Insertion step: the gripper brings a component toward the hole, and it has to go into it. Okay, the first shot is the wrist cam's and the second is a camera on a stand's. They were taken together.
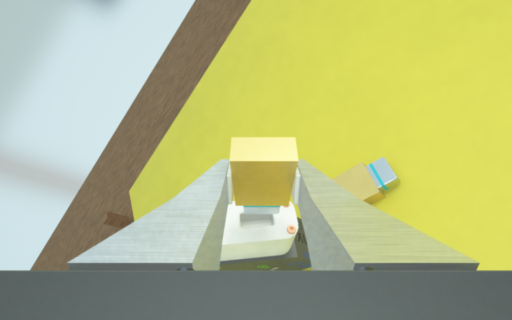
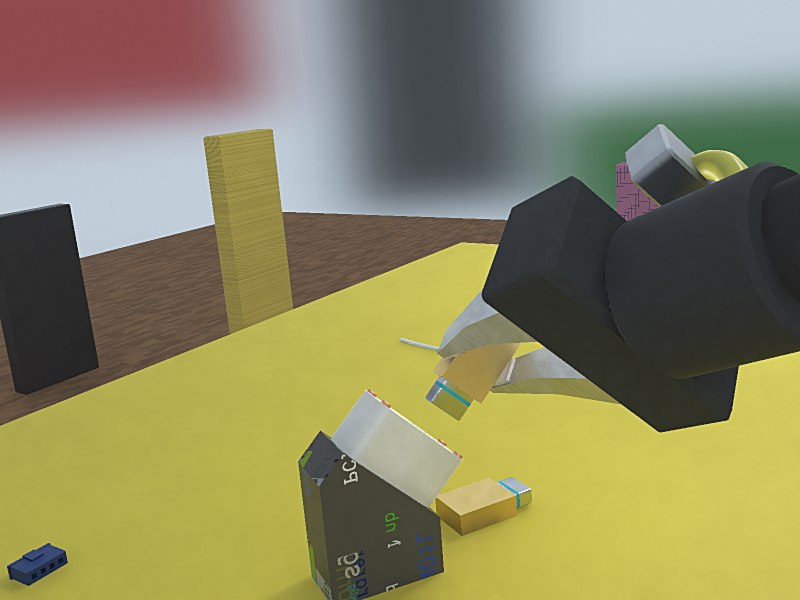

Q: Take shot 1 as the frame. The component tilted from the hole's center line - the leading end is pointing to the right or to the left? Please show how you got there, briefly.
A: Leading end at [261, 207]
50 mm back along its center line: [263, 157]
If it were straight, that would be at [267, 157]
The difference has a component of 3.9 px to the left
At about 2.12 px/mm, that's 3.9 / 2.12 = 1.8 mm
Its back end leans asin(1.8 / 50) = 2° that way, so its leading end points to the right
=> Right

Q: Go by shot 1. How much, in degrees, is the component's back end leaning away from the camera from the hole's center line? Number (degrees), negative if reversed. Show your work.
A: If it were straight, the component would be seen about 28° from end-on
It's seen about 28° from end-on
Its back end leans 28 - 28 = 0°
=> 0

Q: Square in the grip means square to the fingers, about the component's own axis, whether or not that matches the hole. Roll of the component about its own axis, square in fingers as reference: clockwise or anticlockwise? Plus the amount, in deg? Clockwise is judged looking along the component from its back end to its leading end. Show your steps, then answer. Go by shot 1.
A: Across its leading end, its midline runs from [244, 207] to [278, 207]
Square in the fingers, that would run from [244, 207] to [278, 207]
So it's rolled about 0°
=> 0°

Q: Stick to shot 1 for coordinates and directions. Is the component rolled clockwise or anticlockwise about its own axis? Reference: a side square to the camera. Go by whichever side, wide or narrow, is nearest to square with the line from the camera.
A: Anticlockwise
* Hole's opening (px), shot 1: [256, 218]
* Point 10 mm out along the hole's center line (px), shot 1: [257, 211]
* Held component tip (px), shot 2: [441, 409]
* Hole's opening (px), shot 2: [422, 431]
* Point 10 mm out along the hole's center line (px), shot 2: [433, 416]
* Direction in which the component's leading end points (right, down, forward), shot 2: [-0.56, 0.83, -0.07]
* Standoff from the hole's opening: 16.0 mm
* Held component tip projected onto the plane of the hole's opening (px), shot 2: [425, 433]
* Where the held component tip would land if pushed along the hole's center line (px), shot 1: [259, 218]

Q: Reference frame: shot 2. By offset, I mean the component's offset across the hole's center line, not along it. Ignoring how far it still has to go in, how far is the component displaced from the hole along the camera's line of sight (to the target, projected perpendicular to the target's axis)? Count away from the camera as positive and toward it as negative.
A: +1.1 mm
